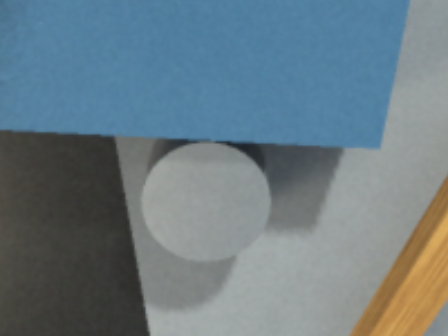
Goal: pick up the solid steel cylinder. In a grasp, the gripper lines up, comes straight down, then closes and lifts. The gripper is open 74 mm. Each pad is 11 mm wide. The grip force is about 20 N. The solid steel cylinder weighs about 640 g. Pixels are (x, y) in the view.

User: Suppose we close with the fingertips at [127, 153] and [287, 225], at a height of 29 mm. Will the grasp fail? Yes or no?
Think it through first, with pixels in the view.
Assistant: Way in: clear.
The fingers overlap it by 8 mm from their tips.
Width at the pads: 52 mm
Once gripped, the pads press on it head-on.
Weight: about 640 g
Center of mass: [206, 186], 3 mm horizontally from the middle of where it's gripped
The pads can hold that.
Answer: No
